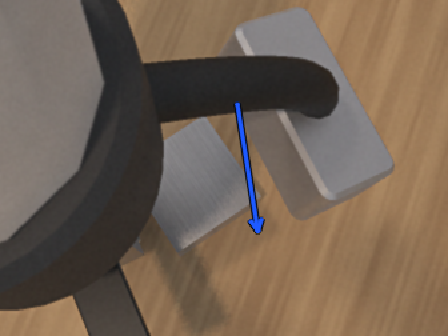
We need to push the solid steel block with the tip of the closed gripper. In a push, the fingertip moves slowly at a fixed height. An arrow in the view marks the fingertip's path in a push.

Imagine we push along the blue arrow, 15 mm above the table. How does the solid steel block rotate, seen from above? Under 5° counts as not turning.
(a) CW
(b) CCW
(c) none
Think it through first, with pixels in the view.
The push goes from (237, 104) to (257, 230).
In the view, it goes mostly down.
The center of mass is at (192, 186).
The push's line passes right of the center of mass.
Pushing down, right of the center of mass, turns it clockwise.
Answer: a
